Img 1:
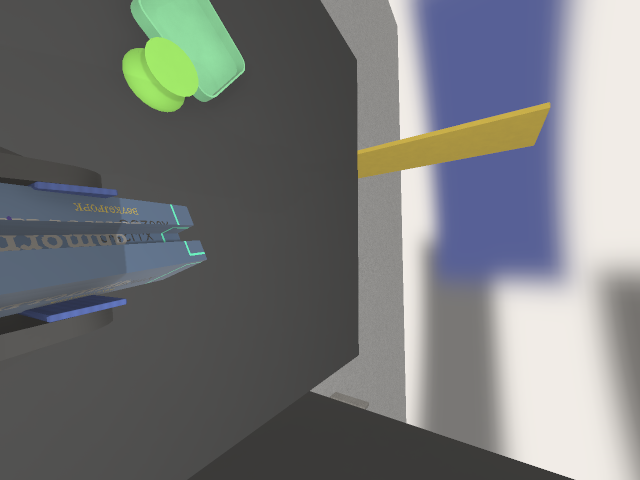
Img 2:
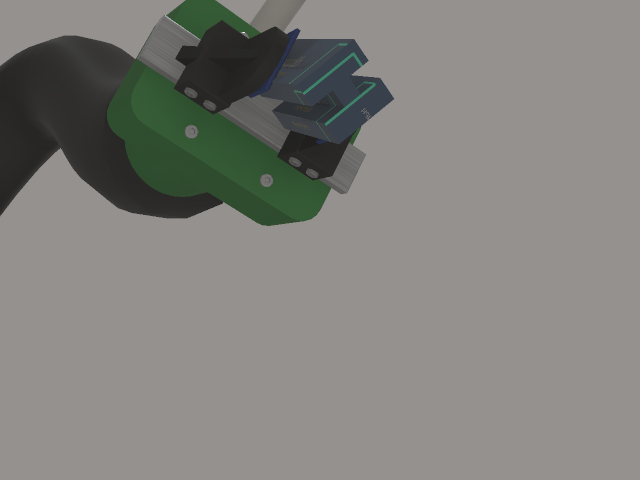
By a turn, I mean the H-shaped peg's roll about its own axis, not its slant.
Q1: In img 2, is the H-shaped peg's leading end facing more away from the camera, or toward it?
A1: toward
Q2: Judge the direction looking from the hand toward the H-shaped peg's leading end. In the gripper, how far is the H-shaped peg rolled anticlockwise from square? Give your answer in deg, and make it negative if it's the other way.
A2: 19
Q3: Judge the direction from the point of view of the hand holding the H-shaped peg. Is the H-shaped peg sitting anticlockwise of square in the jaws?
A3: yes
